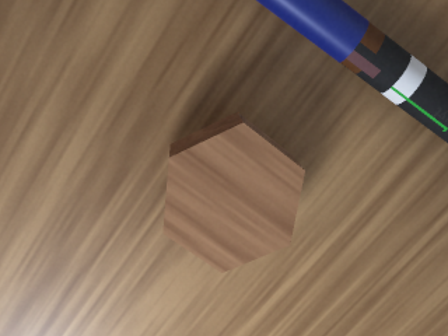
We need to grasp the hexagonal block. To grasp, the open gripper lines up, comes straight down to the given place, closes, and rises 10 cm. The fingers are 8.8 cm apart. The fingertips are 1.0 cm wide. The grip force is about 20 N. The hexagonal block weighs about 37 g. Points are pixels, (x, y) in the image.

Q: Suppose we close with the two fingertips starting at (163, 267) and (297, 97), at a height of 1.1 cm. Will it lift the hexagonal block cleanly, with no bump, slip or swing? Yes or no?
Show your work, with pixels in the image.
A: Way in: clear.
The fingers overlap it by 1.5 cm from their tips.
Width at the pads: 5.1 cm
Once gripped, the pads press on it head-on.
Weight: about 37 g
Center of mass: (229, 193), 0.2 cm horizontally from the middle of where it's gripped
The pads can hold that.
Answer: Yes
